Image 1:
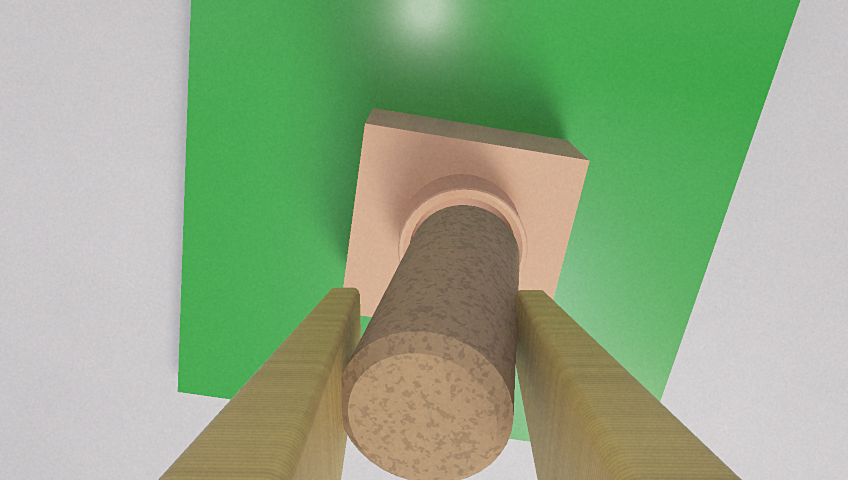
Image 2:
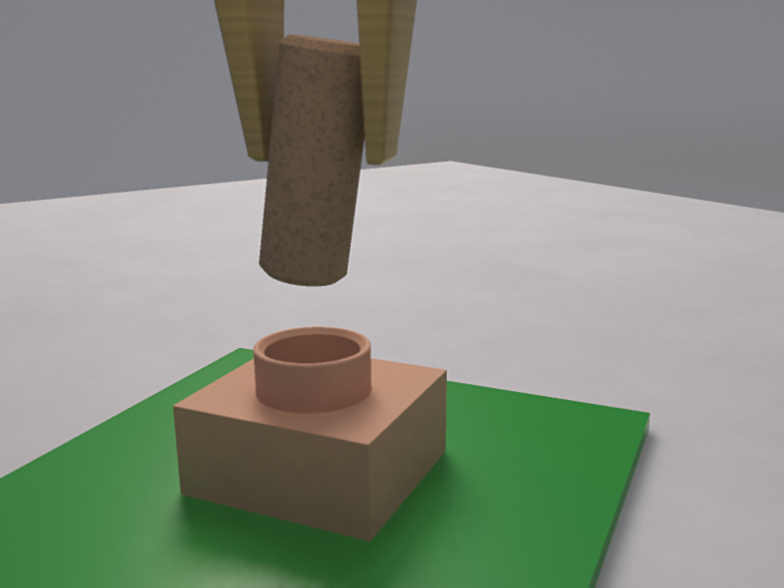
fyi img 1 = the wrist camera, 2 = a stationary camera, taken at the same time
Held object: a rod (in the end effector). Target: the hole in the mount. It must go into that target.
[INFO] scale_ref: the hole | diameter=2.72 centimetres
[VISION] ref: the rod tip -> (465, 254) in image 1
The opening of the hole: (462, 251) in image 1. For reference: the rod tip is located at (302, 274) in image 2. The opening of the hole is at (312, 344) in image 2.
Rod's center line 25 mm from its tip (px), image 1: (452, 303)
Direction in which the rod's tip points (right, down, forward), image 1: [0.16, -0.34, 0.93]
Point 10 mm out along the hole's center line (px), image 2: (311, 310)
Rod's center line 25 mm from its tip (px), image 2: (312, 181)
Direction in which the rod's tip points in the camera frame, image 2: [-0.14, 0.94, 0.32]
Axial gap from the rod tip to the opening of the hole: 23 mm
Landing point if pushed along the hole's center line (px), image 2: (305, 354)
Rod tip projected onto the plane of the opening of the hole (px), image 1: (459, 221)
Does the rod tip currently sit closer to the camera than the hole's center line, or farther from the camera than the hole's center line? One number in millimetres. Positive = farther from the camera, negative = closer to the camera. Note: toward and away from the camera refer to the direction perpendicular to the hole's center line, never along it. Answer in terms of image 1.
-8
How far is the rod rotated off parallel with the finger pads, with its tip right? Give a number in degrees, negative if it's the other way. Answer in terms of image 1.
9
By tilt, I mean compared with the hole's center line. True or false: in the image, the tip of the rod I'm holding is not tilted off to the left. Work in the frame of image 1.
True
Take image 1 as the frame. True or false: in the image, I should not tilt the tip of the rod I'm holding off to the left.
False
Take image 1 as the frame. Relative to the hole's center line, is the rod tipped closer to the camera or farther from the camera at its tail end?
Closer
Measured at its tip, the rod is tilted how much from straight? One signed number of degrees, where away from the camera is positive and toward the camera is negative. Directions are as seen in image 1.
+2°
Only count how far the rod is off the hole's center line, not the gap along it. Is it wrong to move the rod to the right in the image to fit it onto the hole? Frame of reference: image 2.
No
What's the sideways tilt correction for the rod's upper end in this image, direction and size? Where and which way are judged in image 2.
Left, 8°
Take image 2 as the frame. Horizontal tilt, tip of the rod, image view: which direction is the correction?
Right
